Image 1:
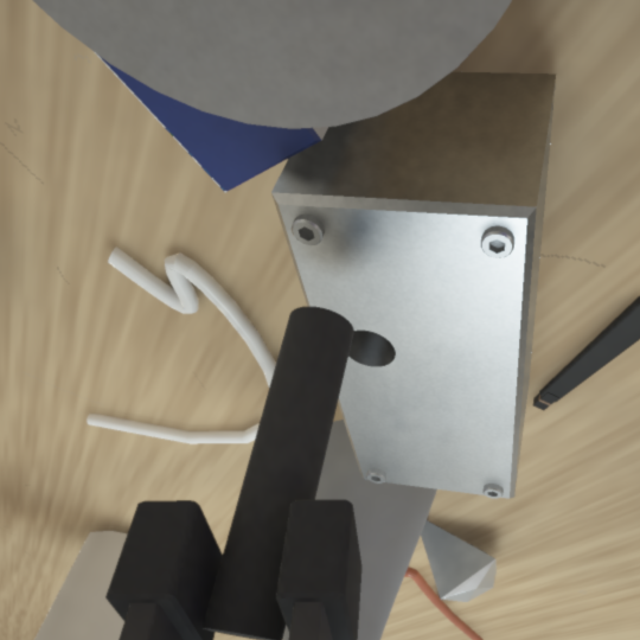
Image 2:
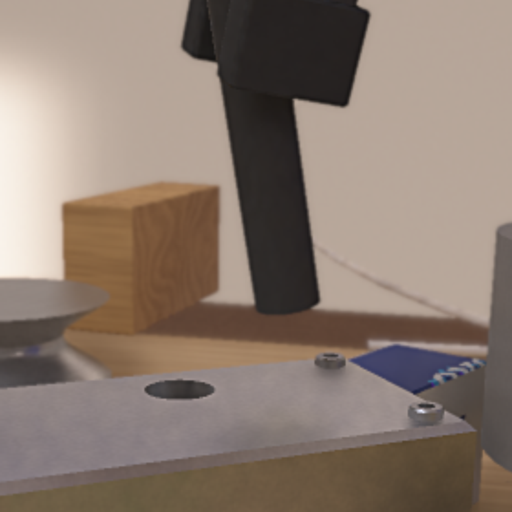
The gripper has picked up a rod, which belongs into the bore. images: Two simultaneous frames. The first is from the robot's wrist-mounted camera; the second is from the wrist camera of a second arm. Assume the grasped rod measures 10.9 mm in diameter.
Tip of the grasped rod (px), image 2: x=288, y=304
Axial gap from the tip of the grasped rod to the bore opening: 12.0 mm
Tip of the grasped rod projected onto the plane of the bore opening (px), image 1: x=340, y=275
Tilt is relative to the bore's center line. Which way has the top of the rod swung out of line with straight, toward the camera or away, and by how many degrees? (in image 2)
Toward the camera, 4.9°
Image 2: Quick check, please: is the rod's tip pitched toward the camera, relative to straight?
No
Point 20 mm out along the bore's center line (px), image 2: x=180, y=264
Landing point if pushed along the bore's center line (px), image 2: x=286, y=374
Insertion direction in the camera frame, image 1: [0.19, -0.82, 0.54]
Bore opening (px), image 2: x=179, y=389
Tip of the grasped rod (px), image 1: x=321, y=324
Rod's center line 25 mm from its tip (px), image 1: x=286, y=464
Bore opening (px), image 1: x=368, y=349
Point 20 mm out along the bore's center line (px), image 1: x=343, y=430
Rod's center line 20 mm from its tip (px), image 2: x=270, y=185
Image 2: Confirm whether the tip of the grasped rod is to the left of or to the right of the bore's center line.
Right
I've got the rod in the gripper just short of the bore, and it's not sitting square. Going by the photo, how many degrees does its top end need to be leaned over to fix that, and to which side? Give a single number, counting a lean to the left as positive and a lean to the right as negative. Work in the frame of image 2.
-9.7°
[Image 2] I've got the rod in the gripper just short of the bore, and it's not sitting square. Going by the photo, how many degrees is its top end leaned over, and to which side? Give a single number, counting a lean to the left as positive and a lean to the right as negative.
9.7°
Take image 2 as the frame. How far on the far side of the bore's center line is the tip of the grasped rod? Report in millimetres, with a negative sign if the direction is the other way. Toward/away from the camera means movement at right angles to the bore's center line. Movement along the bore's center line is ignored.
9.5
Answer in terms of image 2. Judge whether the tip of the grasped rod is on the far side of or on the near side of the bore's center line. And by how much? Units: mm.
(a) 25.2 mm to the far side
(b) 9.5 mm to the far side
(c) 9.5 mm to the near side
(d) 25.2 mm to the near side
b
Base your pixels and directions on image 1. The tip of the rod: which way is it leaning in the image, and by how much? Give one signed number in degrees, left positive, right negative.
4.8°
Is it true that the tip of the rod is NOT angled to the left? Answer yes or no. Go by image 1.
no
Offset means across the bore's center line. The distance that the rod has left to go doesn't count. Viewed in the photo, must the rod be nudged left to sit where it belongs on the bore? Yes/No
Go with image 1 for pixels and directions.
No
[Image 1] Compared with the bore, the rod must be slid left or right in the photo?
Right
